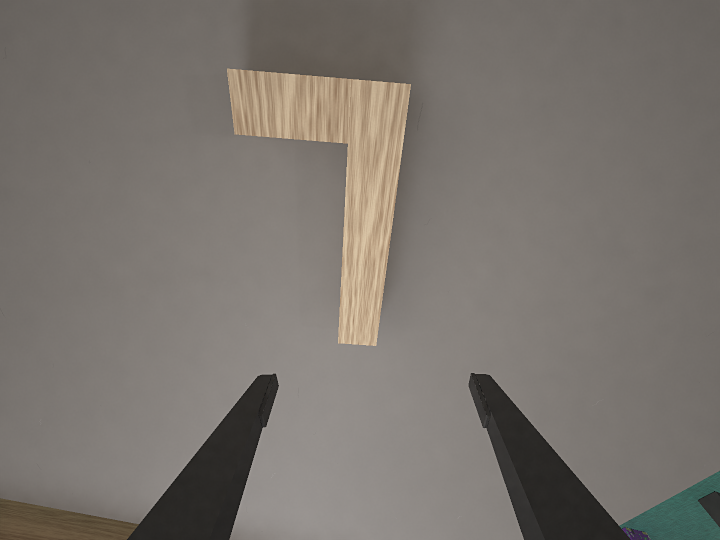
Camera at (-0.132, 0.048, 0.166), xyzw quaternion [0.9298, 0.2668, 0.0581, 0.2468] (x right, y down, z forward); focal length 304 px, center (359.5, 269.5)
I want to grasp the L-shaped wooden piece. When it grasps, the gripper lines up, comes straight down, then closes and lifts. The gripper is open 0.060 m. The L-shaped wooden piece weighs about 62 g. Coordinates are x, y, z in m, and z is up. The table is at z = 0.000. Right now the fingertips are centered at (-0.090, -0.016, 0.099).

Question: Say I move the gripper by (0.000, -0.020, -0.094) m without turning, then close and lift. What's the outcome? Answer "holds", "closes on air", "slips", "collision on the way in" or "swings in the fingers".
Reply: holds
